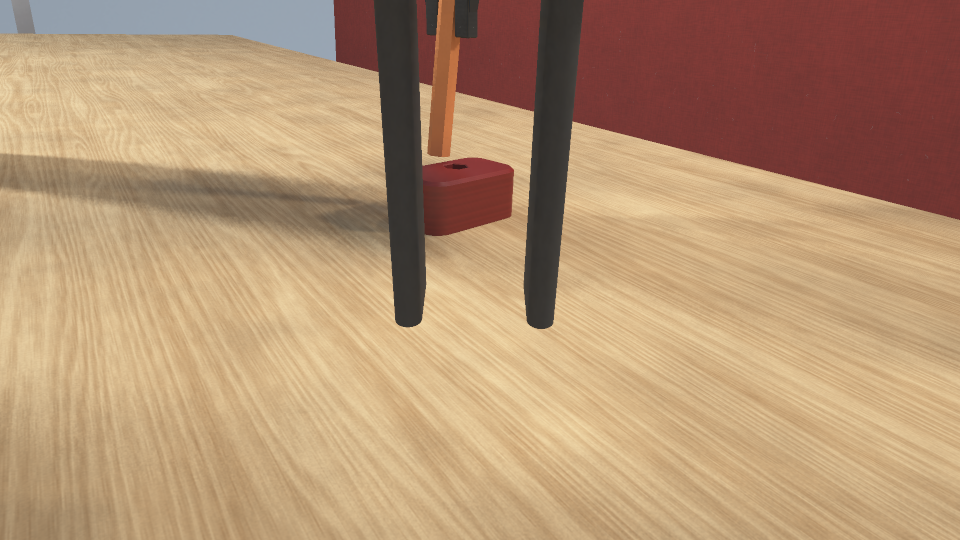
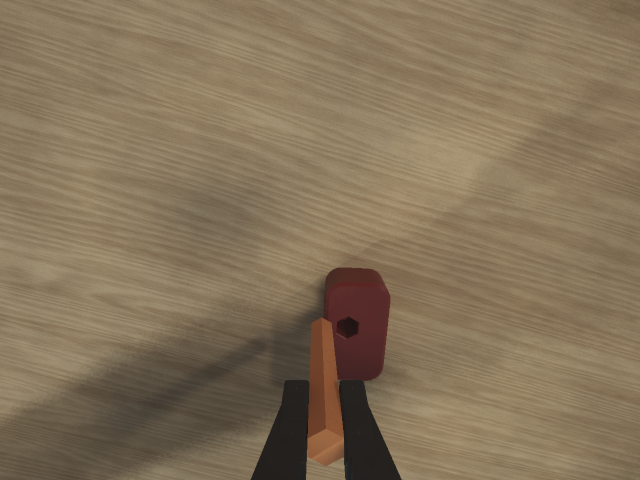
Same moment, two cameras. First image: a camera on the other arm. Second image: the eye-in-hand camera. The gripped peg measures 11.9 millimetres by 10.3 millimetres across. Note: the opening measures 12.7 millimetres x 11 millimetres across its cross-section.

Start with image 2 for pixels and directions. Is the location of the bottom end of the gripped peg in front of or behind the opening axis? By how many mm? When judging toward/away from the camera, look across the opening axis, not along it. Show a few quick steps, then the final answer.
Image 2: tip at (321, 328), opening at (347, 328)
Image 1: tip at (438, 155), opening at (455, 166)
Let g be the gap along the axis, d the offset away from image 2's camera, and s the offset to the right in image 2
s ≈ -13.4 mm
In image 2 it looks -1.8 mm out along the axis: 0.48 g + 0.88 d + 0.06 s = -1.8
In image 1 it looks 5.2 mm out along the axis: 0.97 g - 0.18 d - 0.14 s = 5.2
Solving: g = 2.9 mm, d = -2.7 mm
=> 2.7 mm in front

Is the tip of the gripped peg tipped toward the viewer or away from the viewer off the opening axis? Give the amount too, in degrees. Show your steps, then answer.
If it were straight, the gripped peg would be seen about 28° from end-on
It's seen about 23° from end-on
Its rear end leans 28 - 23 = 5° toward the viewer, so its tip points away from the viewer
=> 5 degrees away

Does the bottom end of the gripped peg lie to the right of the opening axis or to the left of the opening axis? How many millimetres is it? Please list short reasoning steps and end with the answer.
Tip at (321, 328), opening at (347, 328)
Gap along the axis ≈ 2.9 mm
Pushed straight in, it lands at (321, 325)
Its miss has a component of 25.7 px to the left
Scale that way ≈ 1.92 px/mm
Offset = 25.7 / 1.92 = 13.4 mm
=> 13.4 mm left

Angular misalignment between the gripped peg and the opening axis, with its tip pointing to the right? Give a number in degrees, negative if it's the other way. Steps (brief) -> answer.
Tip at (321, 328)
50 mm back along its center line: (323, 382)
If it were straight, that would be at (322, 393)
The difference has a component of 2.1 px to the right
At about 2.66 px/mm, that's 2.1 / 2.66 = 0.8 mm
Its rear end leans asin(0.8 / 50) = 1° that way, so its tip points to the left
=> -1

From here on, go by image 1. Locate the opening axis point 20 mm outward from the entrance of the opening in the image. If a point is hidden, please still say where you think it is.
(456, 125)

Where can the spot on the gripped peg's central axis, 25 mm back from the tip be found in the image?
(442, 104)

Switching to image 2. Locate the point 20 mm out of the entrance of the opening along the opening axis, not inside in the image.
(350, 349)

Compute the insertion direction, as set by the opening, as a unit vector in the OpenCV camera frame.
[0.00, -0.25, 0.97]

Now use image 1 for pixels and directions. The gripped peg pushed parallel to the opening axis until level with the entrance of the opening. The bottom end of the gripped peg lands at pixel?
(438, 160)

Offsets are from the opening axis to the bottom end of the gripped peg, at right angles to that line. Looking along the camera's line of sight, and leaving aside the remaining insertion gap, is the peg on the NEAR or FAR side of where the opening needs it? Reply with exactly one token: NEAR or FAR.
FAR
